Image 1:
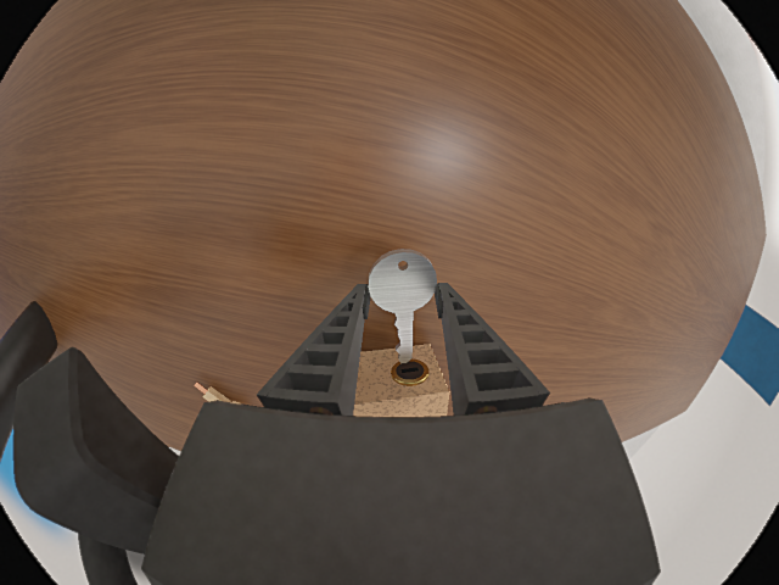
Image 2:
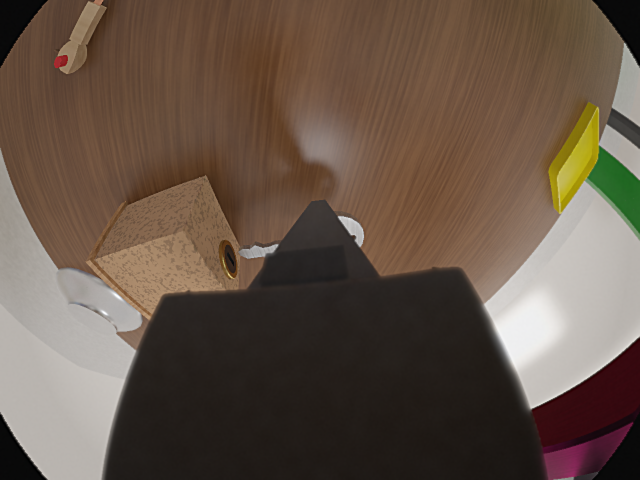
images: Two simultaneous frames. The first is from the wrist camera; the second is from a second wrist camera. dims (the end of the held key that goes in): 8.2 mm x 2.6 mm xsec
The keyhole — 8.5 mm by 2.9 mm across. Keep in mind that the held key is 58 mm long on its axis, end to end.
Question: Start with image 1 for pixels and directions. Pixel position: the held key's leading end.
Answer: (403, 361)

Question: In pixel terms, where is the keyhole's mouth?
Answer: (409, 370)

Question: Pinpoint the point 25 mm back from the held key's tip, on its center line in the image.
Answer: (403, 320)

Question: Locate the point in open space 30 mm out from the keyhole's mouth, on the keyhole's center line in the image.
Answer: (408, 319)

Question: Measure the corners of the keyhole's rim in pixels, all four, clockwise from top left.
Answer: (401, 369), (417, 367), (418, 370), (402, 373)

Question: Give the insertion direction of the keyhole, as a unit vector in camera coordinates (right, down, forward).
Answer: [0.06, 0.90, 0.43]

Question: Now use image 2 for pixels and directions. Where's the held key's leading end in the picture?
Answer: (239, 251)

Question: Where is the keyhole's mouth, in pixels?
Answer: (230, 258)

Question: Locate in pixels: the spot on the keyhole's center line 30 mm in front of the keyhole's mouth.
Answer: (290, 245)

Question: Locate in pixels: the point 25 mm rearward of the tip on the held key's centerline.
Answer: (291, 244)

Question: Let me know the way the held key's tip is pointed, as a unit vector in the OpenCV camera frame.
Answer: [-0.99, 0.14, 0.01]

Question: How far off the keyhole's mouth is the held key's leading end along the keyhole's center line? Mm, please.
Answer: 6.0 mm

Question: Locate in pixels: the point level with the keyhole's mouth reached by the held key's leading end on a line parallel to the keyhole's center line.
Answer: (228, 254)

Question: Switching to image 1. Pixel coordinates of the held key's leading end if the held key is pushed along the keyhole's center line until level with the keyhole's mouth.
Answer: (403, 370)

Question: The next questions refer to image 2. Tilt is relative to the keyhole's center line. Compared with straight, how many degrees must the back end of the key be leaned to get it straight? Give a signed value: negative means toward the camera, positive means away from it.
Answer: +4°

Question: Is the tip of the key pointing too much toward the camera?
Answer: No

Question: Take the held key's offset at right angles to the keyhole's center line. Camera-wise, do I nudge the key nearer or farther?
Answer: farther

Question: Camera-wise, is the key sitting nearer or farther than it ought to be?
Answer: nearer

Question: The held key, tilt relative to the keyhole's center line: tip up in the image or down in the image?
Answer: up

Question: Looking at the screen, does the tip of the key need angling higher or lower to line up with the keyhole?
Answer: Lower
